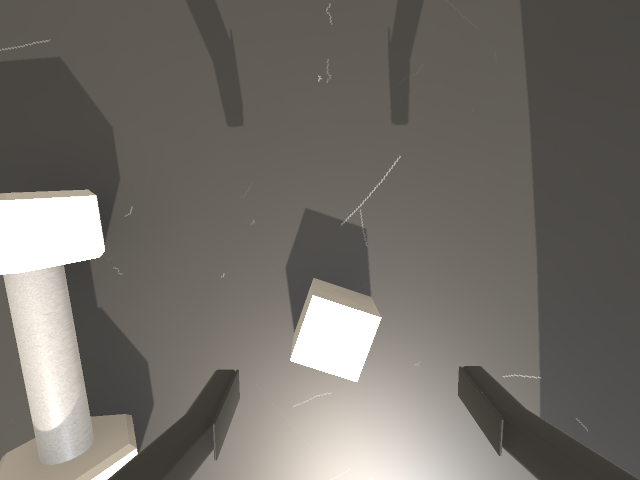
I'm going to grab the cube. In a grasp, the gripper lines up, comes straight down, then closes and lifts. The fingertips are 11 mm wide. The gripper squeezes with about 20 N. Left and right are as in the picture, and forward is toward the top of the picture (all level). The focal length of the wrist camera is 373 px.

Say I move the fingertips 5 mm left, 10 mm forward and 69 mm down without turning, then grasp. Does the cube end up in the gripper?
No.

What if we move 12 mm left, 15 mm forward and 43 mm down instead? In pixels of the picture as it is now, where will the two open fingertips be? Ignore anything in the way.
(230, 303) and (397, 301)

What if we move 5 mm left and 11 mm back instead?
(226, 414) and (443, 411)
